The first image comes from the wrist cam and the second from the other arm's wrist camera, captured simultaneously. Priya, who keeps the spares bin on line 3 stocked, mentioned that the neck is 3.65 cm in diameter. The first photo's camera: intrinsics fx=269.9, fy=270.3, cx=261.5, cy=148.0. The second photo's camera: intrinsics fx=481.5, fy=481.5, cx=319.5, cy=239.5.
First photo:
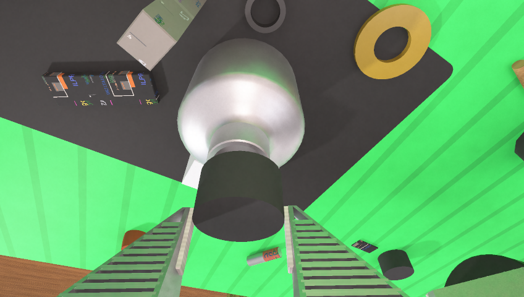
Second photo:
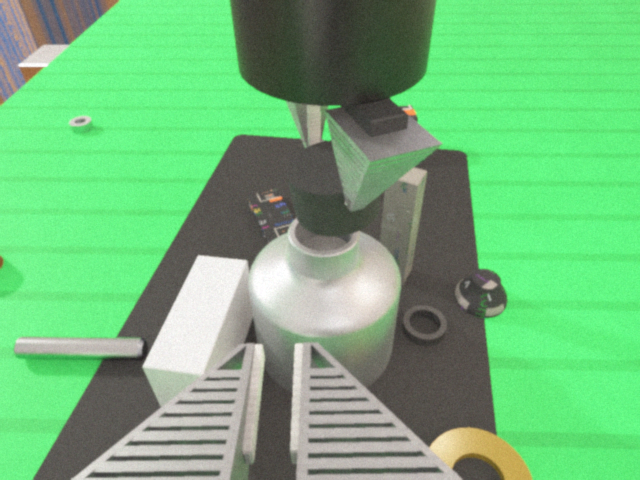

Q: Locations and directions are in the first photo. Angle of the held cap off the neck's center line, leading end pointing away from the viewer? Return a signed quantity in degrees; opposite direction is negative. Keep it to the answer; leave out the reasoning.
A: -7.0
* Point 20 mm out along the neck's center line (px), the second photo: (323, 199)

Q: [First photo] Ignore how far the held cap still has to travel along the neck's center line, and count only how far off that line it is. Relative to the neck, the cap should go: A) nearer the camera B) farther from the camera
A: B

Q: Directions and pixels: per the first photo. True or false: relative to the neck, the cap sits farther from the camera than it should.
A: False
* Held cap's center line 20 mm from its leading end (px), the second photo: (332, 174)
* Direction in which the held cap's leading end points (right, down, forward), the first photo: [0.00, -0.73, 0.69]
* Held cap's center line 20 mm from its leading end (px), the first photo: (239, 212)
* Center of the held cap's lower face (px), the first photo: (241, 177)
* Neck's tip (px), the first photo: (238, 165)

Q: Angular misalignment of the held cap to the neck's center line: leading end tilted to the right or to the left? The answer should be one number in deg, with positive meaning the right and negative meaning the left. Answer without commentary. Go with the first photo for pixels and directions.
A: -0.6
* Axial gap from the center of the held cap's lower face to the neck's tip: 15 mm
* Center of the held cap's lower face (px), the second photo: (337, 207)
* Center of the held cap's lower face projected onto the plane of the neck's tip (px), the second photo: (337, 231)
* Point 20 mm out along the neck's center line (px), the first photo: (235, 192)
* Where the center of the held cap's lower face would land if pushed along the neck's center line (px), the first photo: (242, 157)
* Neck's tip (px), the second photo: (323, 230)

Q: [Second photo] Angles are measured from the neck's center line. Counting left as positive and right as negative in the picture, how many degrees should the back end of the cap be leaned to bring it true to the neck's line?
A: -6.6°

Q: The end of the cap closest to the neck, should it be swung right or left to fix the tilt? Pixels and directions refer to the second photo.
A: It should be swung left.

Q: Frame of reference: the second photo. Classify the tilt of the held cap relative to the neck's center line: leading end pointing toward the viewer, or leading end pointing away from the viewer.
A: Away

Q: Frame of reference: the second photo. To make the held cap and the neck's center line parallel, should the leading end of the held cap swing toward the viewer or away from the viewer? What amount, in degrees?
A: Toward, 2.4 deg
